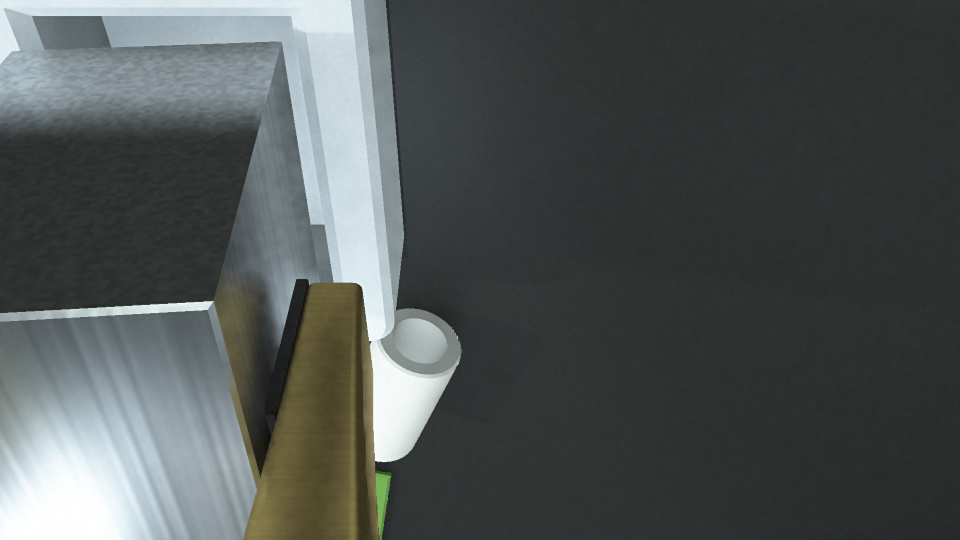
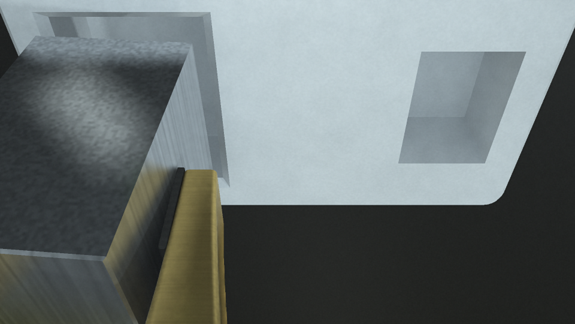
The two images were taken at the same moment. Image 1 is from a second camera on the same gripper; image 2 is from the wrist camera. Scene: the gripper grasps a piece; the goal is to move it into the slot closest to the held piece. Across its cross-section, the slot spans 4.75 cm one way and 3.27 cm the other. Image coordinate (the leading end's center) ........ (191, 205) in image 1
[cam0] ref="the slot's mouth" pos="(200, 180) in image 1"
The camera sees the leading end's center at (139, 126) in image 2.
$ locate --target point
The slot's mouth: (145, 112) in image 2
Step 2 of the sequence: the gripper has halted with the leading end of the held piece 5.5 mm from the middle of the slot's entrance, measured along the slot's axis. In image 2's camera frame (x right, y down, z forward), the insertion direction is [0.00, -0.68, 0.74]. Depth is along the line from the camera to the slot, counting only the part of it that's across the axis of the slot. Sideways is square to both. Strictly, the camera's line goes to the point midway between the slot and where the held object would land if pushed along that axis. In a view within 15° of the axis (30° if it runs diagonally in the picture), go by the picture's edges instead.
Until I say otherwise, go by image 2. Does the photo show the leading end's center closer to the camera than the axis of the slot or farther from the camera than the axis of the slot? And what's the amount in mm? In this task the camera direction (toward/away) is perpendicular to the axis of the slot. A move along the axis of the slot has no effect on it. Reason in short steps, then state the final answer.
Image 2: leading end at (139, 126), slot at (145, 112)
Image 1: leading end at (191, 205), slot at (200, 180)
Let g be the gap along the axis, d the offset away from image 2's camera, and s the offset to the right in image 2
s ≈ -0.3 mm
In image 2 it looks 3.4 mm out along the axis: 0.64 g + 0.77 d = 3.4
In image 1 it looks 3.7 mm out along the axis: 0.63 g - 0.77 d + 0.07 s = 3.7
Solving: g = 5.6 mm, d = -0.2 mm
=> Closer, 0.2 mm
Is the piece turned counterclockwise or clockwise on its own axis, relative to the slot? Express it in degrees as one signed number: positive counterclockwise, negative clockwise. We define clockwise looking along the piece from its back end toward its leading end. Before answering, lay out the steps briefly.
Across its leading end, its midline runs from (75, 122) to (205, 129)
Matched to the slot, that would run from (75, 122) to (205, 129)
So it's rolled about 0°
=> 0
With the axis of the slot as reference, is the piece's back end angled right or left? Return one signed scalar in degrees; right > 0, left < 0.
-3
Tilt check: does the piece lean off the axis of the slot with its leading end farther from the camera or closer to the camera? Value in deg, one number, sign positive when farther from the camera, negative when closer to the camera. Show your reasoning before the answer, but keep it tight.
If it were straight, the piece would be seen about 41° from end-on
It's seen about 47° from end-on
Its back end leans 47 - 41 = 6° farther from the camera, so its leading end points closer to the camera
=> -6
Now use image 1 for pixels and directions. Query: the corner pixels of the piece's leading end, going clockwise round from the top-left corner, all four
(18, 52), (279, 43), (323, 322), (122, 334)
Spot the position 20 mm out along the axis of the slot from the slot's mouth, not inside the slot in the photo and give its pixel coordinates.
(158, 272)
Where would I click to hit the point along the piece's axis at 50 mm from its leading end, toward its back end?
(86, 509)
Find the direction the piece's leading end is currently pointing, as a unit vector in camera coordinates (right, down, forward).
[-0.09, -0.61, 0.78]
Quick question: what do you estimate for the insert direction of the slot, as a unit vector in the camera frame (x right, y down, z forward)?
[0.00, -0.66, 0.75]
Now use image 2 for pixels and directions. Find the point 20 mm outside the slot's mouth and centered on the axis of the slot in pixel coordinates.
(125, 170)
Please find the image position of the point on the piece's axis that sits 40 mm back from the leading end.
(72, 277)
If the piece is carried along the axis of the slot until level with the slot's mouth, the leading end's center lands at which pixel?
(144, 111)
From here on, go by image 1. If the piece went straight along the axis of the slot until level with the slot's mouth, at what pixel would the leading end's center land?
(201, 182)
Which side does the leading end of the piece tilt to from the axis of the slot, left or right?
Left
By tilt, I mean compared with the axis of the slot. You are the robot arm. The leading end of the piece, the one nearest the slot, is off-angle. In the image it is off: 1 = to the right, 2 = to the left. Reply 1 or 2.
2
